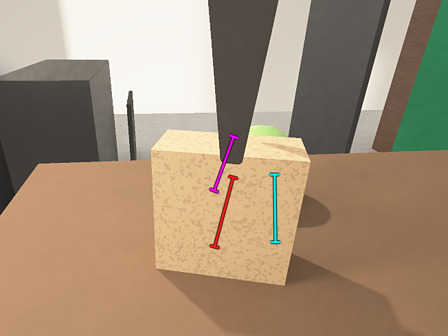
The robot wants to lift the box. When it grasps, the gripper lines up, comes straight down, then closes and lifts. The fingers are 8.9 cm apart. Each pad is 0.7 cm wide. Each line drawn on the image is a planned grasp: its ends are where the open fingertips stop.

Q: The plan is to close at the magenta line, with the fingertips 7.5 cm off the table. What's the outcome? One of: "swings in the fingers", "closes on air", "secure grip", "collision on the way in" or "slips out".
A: secure grip
